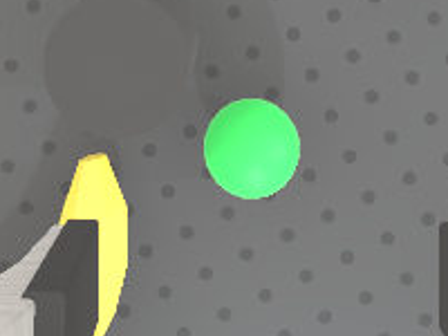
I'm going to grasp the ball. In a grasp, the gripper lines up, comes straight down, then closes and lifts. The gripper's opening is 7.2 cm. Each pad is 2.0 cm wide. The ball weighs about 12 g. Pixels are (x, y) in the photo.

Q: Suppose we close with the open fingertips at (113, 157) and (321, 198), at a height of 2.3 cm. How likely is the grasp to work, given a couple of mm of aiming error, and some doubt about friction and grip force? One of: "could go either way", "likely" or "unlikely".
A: could go either way
